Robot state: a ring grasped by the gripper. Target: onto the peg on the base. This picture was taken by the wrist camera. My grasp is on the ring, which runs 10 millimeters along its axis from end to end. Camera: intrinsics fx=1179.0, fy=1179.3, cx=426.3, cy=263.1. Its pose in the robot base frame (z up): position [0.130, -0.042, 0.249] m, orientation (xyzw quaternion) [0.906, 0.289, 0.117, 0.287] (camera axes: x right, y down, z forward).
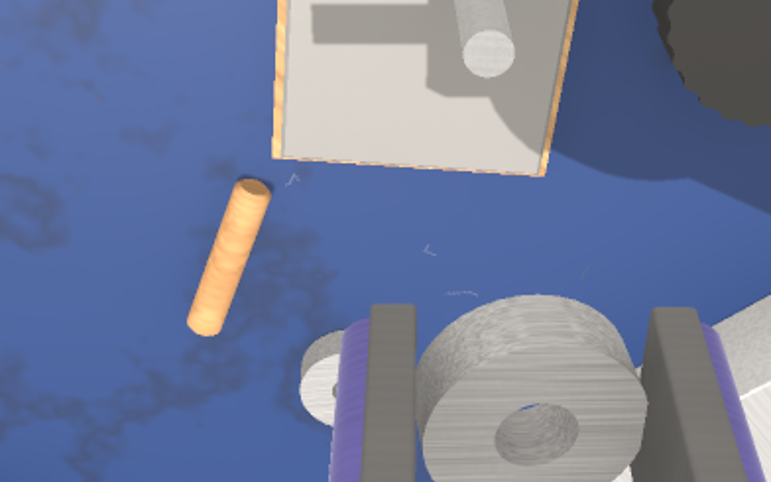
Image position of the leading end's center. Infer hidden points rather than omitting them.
(520, 380)
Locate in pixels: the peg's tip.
(489, 54)
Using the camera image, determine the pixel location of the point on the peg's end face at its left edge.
(463, 59)
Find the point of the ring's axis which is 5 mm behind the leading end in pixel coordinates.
(528, 407)
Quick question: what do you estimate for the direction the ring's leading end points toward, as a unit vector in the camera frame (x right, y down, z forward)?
[-0.14, -0.58, 0.80]
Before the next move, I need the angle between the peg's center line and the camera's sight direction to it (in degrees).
27 deg
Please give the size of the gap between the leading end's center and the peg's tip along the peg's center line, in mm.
87.4 mm
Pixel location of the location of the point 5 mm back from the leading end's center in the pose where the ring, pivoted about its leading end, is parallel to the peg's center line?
(524, 407)
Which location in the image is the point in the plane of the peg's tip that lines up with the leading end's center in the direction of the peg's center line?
(468, 67)
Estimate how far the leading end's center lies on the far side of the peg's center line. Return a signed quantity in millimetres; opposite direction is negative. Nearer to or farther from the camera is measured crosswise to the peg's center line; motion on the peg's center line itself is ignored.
1.9
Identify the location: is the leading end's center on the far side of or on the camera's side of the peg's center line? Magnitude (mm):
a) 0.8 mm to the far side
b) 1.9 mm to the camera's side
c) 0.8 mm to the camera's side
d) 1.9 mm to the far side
d
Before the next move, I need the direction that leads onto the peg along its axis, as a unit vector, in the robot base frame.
[0.00, 0.00, -1.00]
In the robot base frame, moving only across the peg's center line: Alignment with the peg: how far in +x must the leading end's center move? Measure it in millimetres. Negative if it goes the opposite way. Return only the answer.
1.4
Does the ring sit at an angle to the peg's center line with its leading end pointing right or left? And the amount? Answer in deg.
left, 5 deg
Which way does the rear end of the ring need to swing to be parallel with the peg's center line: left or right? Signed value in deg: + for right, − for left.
-5
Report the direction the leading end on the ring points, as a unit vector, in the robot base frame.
[-0.07, -0.06, -1.00]
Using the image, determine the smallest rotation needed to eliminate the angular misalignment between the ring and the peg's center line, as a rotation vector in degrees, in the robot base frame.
[3, -4, 0]
